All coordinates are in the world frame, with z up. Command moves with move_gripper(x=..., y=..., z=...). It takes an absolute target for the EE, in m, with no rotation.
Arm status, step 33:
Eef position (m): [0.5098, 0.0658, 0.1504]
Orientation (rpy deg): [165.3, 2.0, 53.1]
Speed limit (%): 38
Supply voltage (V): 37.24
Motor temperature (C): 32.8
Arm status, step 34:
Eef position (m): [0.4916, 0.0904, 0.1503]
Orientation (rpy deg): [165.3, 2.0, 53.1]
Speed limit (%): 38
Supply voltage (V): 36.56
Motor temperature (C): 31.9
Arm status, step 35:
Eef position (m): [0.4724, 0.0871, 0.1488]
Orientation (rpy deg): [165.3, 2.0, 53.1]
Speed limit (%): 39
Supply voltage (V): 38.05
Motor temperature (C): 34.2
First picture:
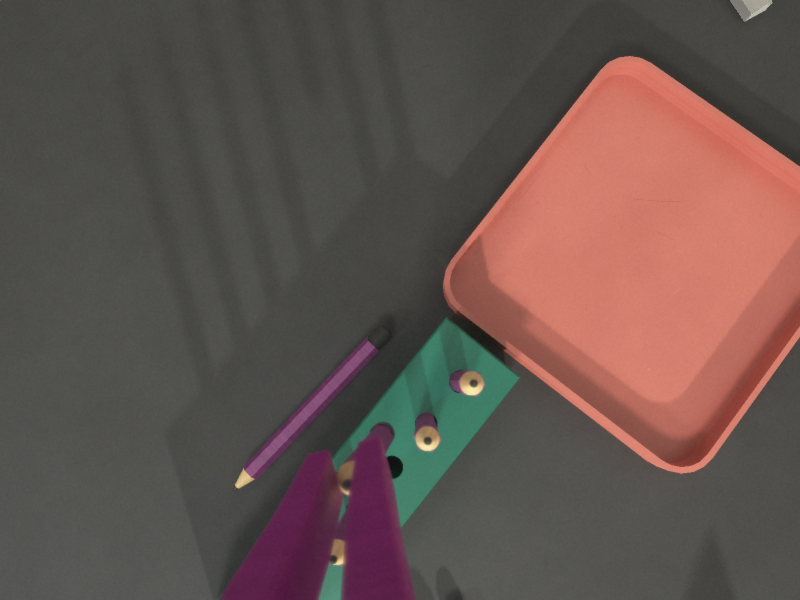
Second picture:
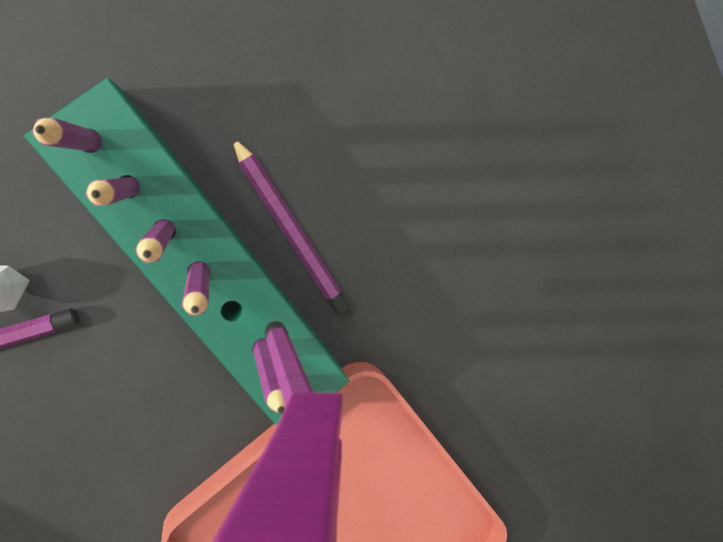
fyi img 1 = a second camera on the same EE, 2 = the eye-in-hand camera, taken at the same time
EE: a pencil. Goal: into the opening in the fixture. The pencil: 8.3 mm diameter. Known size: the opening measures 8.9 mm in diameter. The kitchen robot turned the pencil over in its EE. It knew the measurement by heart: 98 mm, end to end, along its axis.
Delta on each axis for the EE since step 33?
[-0.0374, 0.0213, -0.0016]
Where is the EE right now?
[0.4724, 0.0871, 0.1488]
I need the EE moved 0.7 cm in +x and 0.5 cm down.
move_gripper(x=0.4794, y=0.0871, z=0.1438)
